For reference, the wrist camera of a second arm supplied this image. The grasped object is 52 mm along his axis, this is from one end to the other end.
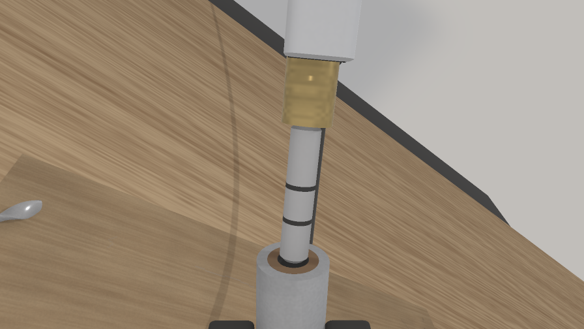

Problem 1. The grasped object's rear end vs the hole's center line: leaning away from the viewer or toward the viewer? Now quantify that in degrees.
5 degrees away
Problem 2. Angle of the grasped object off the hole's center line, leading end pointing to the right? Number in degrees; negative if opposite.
-3
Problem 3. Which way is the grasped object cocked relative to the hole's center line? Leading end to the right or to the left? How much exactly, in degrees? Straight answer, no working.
3 degrees left
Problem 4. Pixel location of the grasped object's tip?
(293, 258)
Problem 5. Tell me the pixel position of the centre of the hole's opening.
(293, 259)
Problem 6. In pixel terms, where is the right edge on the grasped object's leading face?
(303, 259)
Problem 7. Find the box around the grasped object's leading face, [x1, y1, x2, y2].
[283, 253, 303, 263]
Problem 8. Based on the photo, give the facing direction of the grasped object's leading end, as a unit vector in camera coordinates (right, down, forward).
[-0.09, 0.97, 0.22]
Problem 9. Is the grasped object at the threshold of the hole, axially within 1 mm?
yes
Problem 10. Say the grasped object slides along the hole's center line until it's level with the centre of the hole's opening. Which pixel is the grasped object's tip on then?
(293, 259)
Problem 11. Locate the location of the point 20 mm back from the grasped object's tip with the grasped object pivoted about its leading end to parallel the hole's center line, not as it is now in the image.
(296, 173)
